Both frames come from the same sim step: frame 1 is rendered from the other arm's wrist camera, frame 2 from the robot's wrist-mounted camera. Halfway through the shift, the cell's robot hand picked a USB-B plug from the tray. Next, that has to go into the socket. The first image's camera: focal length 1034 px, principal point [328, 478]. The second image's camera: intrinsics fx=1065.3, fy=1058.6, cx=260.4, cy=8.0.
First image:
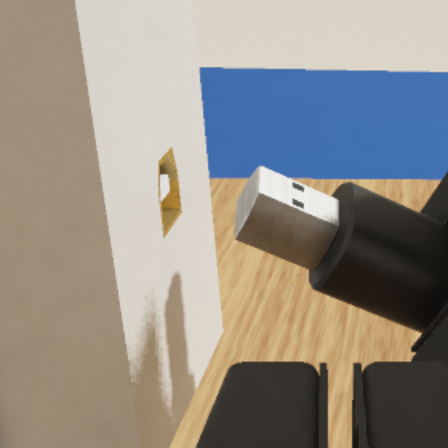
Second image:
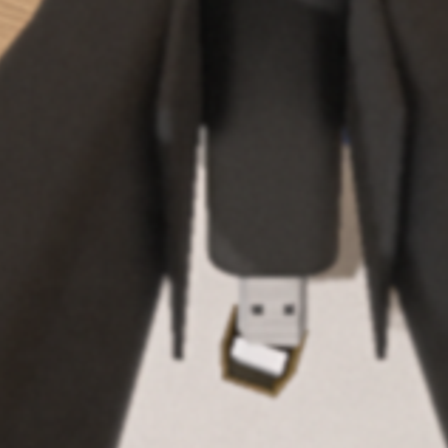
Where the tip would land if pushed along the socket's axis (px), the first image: [169, 198]
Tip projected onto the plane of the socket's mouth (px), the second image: [262, 344]
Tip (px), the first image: [246, 199]
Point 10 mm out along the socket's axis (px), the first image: [244, 190]
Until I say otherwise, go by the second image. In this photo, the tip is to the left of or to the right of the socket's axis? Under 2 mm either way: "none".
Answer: none
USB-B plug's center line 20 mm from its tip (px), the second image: [273, 186]
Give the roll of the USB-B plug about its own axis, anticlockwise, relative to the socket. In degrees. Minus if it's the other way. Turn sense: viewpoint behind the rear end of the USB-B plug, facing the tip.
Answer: +16
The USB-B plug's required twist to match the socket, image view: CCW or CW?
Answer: CW
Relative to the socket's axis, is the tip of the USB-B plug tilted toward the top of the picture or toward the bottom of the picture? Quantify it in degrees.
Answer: 32° down
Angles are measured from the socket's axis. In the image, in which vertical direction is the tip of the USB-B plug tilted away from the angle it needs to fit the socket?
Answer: Down
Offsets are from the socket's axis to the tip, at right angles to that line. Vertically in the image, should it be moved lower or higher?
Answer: Lower
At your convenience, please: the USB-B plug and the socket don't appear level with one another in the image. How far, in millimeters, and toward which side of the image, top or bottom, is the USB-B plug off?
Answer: Toward the top, 1.1 mm
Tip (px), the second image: [272, 323]
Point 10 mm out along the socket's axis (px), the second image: [269, 333]
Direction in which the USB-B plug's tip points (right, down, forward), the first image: [-0.88, -0.29, -0.37]
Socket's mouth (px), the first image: [169, 190]
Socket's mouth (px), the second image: [259, 352]
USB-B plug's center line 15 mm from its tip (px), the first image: [347, 242]
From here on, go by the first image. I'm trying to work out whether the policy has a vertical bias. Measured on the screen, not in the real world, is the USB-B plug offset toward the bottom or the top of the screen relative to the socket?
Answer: Bottom
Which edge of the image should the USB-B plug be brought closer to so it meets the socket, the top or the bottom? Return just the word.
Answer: top
